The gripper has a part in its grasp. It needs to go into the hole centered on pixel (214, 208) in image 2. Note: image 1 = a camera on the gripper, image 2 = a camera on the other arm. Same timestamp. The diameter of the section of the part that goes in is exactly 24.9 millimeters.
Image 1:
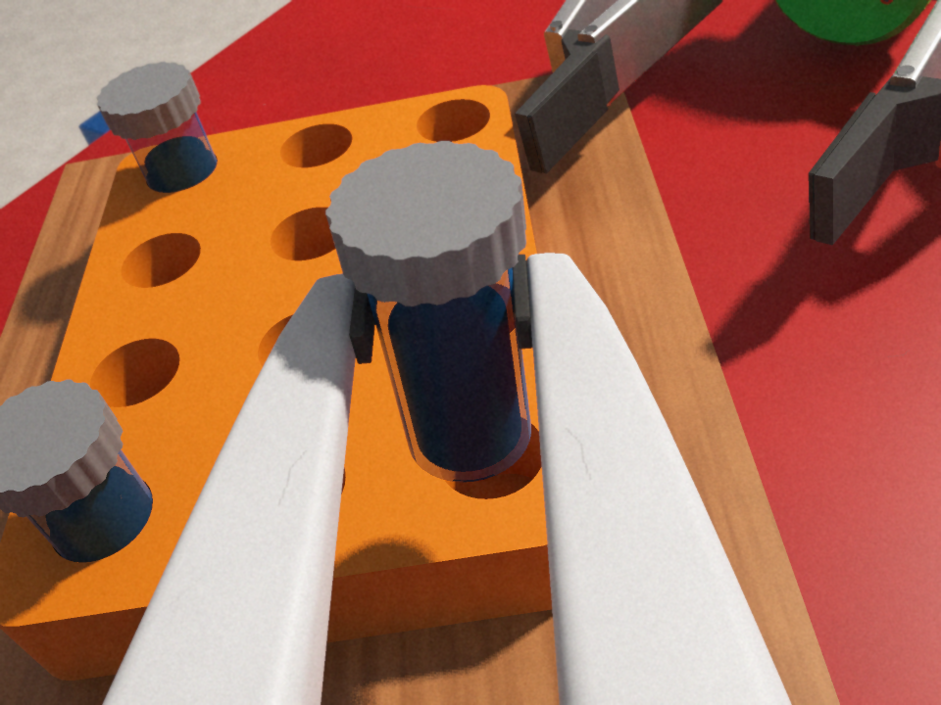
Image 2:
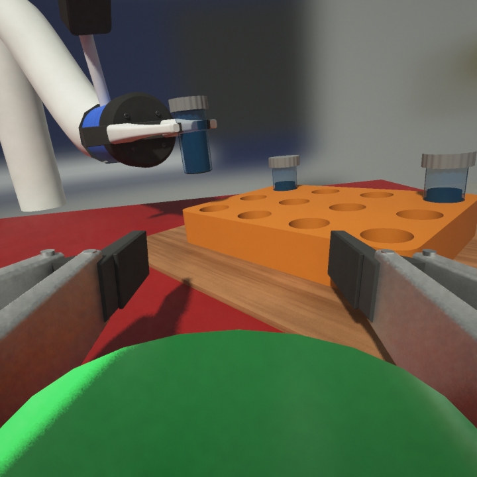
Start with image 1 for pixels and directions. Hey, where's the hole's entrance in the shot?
(491, 453)
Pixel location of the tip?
(469, 435)
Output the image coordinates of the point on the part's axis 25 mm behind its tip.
(452, 347)
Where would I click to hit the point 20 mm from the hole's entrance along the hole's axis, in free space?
(478, 399)
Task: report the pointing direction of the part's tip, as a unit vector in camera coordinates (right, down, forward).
[0.12, 0.70, 0.70]
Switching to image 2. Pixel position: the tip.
(198, 171)
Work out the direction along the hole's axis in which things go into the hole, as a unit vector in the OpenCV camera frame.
[0.09, 0.95, 0.31]
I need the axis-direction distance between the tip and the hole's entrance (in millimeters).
30.4 mm
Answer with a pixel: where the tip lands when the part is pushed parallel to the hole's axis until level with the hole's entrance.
(202, 206)
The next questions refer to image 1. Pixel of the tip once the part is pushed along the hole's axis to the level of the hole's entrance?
(491, 518)
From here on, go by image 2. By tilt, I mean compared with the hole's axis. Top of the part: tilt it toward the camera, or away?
Away
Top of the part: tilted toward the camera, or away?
Toward
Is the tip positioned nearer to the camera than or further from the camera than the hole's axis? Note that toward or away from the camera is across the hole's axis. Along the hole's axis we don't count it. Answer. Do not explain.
further
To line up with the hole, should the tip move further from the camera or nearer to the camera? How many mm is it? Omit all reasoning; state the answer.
nearer, 15.4 mm
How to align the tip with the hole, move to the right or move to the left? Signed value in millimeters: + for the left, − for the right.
-9.5
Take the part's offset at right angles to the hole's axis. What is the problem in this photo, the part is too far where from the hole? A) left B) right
A
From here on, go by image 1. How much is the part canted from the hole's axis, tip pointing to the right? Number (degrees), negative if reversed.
-2
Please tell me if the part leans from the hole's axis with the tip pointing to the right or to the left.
left
